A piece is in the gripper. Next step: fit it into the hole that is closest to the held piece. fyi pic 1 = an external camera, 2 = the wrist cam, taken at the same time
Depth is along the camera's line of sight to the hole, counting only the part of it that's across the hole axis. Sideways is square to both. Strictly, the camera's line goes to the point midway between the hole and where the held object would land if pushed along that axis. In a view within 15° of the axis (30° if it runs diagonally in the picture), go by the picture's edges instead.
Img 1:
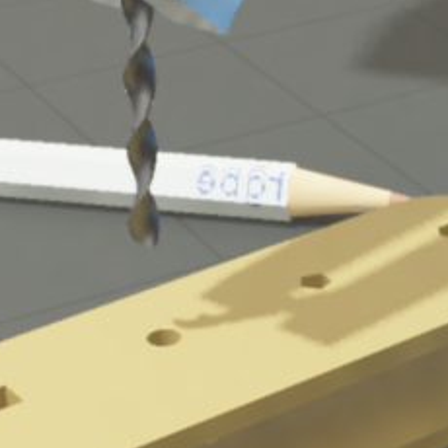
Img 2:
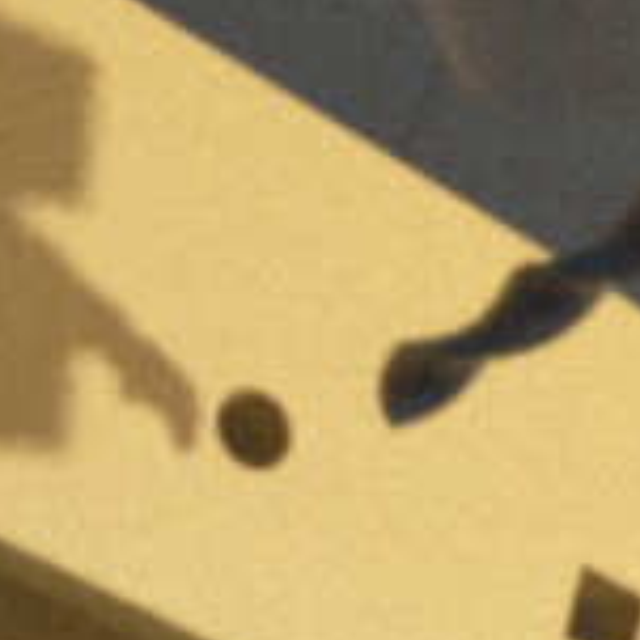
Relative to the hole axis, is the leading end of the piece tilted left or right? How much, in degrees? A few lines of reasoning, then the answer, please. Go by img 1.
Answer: Leading end at (144, 240)
30 mm back along its center line: (137, 17)
If it were straight, that would be at (127, 14)
The difference has a component of 10.5 px right
At about 8.65 px/mm, that's 10.5 / 8.65 = 1.2 mm
Its rear end leans asin(1.2 / 30) = 2° that way, so its leading end points left
Answer: 2° left

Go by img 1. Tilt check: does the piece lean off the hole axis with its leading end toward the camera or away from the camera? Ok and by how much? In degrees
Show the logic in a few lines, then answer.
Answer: Leading end at (144, 240)
30 mm back along its center line: (137, 17)
If it were straight, that would be at (127, 14)
The difference has a component of 3.4 px toward the camera
At about 3.18 px/mm, that's 3.4 / 3.18 = 1.1 mm
Its rear end leans asin(1.1 / 30) = 2° that way, so its leading end points away from the camera
Answer: 2° away

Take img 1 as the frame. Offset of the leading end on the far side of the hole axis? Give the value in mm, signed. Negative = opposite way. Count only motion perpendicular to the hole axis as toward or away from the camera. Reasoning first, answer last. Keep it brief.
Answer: Img 1: leading end at (144, 240), hole at (163, 337)
Img 2: leading end at (393, 392), hole at (254, 428)
Let g be the gap along the axis, d the offset away from img 1's camera, and s the offset to the right in img 1
s ≈ -1.5 mm
In img 1 it looks 12.1 mm out along the axis: 0.86 g + 0.5 d = 12.1
In img 2 it looks 6.6 mm out along the axis: 0.59 g - 0.8 d - 0.1 s = 6.6
Solving: g = 13.1 mm, d = 1.6 mm
Answer: +1.6
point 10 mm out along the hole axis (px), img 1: (158, 268)
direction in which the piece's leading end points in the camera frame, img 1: [-0.05, 0.86, 0.52]
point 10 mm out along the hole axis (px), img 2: (360, 370)
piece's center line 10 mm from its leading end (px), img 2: (512, 317)
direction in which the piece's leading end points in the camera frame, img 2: [-0.68, 0.38, 0.63]
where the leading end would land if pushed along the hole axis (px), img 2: (251, 468)
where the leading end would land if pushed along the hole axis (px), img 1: (151, 332)

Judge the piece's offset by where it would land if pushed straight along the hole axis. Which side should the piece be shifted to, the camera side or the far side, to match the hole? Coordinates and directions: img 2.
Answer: The far side, 1.3 mm.

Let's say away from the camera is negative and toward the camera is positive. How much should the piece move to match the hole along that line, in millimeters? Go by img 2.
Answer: -1.3 mm

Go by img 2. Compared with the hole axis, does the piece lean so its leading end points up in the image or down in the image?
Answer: down

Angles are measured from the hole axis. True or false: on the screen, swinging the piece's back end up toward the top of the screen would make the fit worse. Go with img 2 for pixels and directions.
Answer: True
